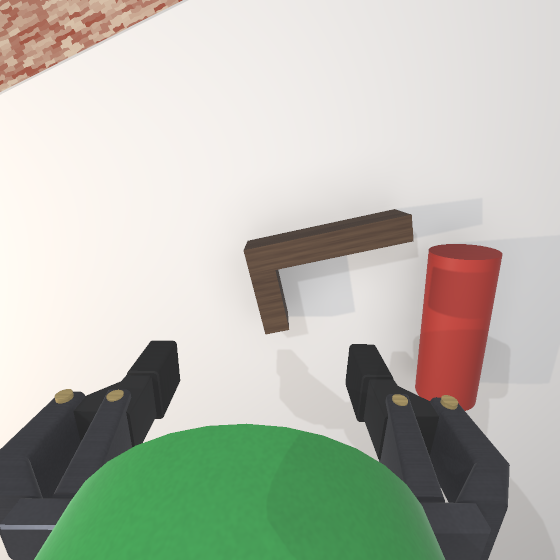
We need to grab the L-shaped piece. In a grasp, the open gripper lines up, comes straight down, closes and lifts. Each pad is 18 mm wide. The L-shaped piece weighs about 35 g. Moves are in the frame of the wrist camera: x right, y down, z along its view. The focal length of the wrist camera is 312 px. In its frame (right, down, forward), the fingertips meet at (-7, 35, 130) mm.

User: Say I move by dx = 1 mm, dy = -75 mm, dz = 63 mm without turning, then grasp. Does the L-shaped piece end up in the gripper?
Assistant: No
